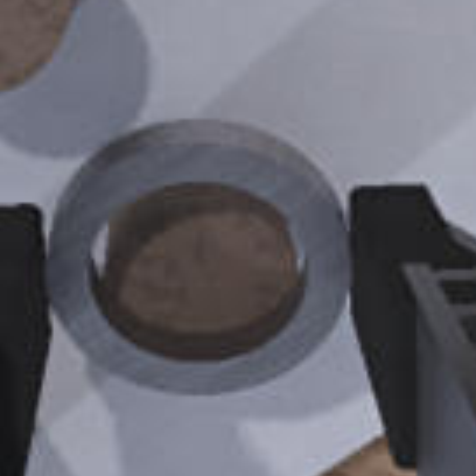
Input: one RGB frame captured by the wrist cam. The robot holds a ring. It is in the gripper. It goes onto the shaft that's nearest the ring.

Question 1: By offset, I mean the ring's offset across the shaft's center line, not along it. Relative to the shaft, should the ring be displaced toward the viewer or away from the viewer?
Away from the viewer
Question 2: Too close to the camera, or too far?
Too close.
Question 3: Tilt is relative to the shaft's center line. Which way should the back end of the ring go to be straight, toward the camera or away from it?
Toward the camera, by 14°.
